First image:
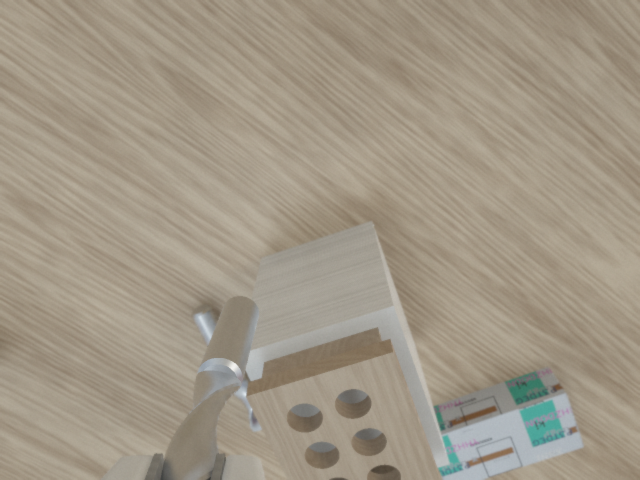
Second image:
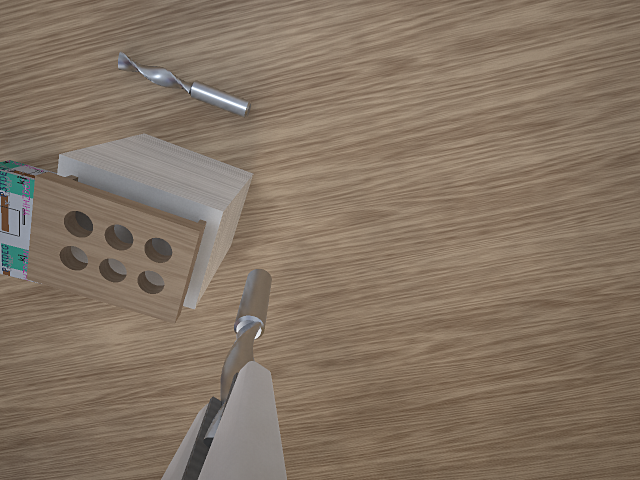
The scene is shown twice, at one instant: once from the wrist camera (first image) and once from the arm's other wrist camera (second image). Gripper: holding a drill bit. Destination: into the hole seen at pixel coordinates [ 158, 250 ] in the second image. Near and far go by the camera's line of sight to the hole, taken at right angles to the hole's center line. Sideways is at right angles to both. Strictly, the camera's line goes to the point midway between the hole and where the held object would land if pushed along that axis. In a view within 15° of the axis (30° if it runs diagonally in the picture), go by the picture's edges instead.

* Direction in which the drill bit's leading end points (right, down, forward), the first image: [0.01, -0.33, 0.94]
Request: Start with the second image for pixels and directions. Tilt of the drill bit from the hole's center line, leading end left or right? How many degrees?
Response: Left, 3 degrees
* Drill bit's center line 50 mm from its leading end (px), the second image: [242, 360]
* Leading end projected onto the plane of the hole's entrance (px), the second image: [260, 276]
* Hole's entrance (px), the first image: [304, 418]
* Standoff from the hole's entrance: 1.4 mm
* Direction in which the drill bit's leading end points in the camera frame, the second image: [-0.05, -0.41, 0.91]
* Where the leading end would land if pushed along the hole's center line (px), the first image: [242, 308]
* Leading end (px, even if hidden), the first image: [241, 310]
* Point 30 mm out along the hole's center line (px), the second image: [122, 285]
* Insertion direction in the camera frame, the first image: [0.00, -0.38, 0.93]
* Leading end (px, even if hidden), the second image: [259, 278]
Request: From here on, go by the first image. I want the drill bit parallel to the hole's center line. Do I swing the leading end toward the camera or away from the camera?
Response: Toward
